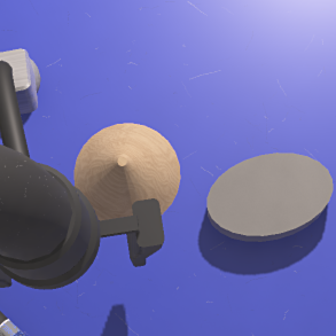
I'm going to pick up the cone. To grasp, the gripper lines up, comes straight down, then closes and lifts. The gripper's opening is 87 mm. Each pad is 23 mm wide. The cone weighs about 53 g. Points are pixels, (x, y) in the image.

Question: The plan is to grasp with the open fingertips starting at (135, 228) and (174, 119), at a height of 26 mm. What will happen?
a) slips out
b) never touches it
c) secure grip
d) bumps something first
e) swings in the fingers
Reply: a
